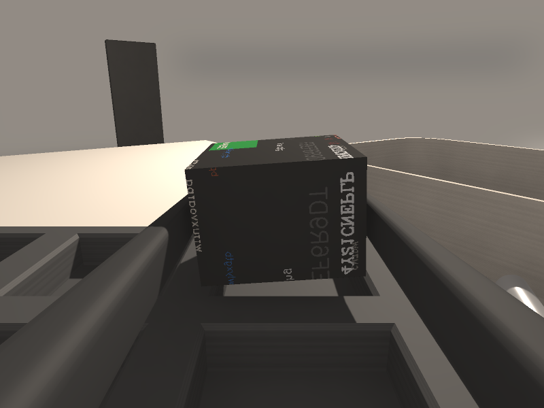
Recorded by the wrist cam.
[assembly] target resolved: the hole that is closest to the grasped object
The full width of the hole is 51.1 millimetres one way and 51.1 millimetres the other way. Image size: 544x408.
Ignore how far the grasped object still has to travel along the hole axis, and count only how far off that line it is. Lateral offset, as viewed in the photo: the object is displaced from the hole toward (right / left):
Left
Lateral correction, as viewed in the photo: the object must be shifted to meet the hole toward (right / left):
Right
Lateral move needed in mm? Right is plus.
3 mm
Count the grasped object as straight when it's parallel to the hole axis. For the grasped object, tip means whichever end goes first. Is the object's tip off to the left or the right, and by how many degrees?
The right, 4°
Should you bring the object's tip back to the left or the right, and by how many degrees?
The left, 4°
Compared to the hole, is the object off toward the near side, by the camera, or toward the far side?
Toward the near side, 8 mm.
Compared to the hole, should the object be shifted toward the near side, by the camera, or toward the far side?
Toward the far side, 8 mm.
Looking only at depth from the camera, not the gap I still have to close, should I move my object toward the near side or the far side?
Toward the far side.
